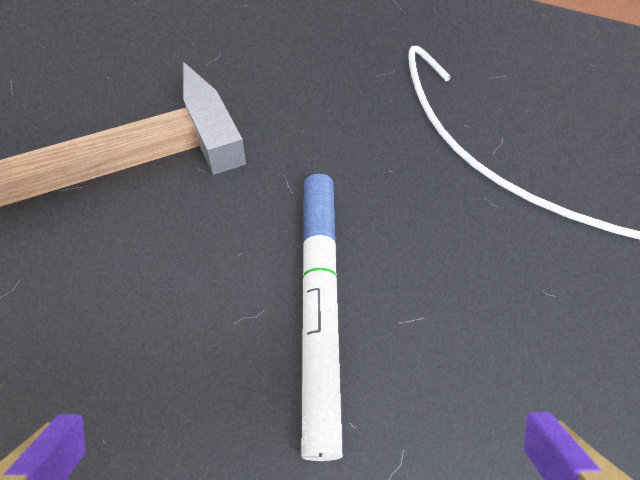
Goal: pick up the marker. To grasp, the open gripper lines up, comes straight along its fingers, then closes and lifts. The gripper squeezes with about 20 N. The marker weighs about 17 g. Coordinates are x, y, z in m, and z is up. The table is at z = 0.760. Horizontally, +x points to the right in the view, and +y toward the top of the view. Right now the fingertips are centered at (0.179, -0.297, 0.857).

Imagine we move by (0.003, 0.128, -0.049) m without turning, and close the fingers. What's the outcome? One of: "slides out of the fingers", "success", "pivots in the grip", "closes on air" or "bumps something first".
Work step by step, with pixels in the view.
Open fingertips: (204, 164) and (429, 166)
Their height above the table: 0.049 m
Way in: clear.
Between the pads: nothing. They close 0.043 m to the side of it.
Answer: closes on air

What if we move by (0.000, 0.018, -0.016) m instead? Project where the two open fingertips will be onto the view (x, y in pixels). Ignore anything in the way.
(123, 380) and (489, 379)

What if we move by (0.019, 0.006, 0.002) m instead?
(171, 406) and (600, 404)
